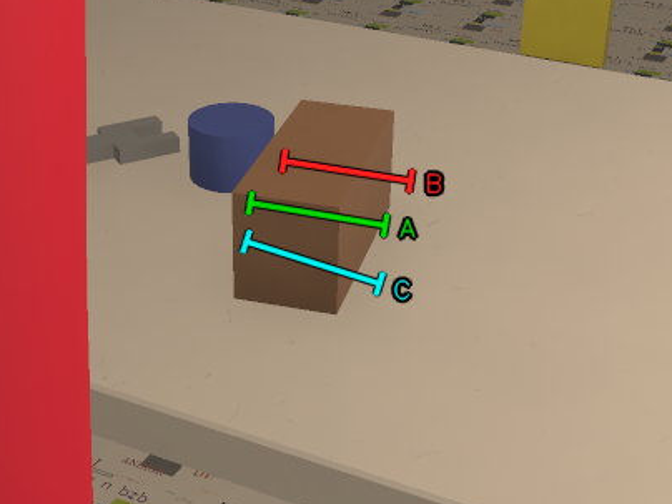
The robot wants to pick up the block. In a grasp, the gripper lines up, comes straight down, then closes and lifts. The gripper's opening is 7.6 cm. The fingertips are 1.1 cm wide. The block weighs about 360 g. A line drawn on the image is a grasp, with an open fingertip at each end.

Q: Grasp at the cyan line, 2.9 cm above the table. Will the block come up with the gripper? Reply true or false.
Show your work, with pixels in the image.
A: Open fingertips: (246, 241) and (379, 283)
Way in: a finger hits the block at (237, 190).
Answer: false
